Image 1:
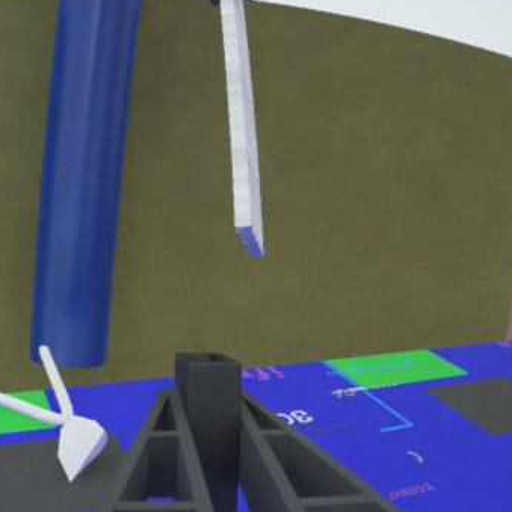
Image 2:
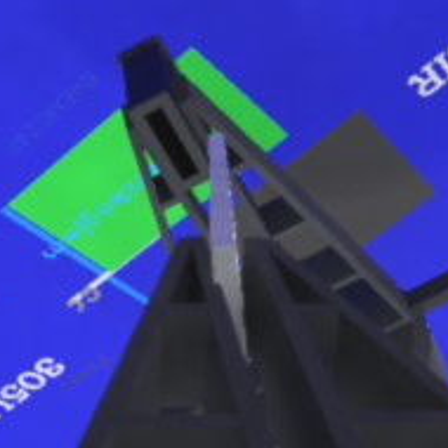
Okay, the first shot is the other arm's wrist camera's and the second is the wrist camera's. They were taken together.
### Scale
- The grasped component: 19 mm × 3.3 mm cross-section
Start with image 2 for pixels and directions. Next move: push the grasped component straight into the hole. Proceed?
Not yet. Swing the grasped component's tail end 3° right and 15° away from the camera, pivoting on its tip. Twist it 21° counterclockwise, as seen from its tail end. Shift the grasped component 9.7 mm left and 1.3 mm away from the camera. Then guide it straight in.
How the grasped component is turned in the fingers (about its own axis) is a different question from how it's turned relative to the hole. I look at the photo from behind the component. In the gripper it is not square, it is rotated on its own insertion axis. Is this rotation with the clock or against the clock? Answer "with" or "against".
against
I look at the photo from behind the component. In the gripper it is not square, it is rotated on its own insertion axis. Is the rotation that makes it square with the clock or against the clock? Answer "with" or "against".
with
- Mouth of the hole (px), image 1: (205, 357)
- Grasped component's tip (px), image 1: (250, 242)
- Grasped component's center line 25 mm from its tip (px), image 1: (244, 144)
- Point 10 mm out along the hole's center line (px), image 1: (206, 312)
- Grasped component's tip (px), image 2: (221, 175)
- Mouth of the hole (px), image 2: (172, 144)
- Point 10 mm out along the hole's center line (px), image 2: (175, 161)
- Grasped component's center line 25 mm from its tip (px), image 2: (223, 199)
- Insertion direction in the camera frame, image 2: [0.00, -0.48, 0.88]
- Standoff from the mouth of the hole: 25.5 mm
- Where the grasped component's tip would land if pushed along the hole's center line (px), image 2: (209, 131)
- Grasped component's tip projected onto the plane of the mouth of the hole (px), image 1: (249, 357)
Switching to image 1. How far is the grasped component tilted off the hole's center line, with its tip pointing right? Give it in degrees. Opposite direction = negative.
1
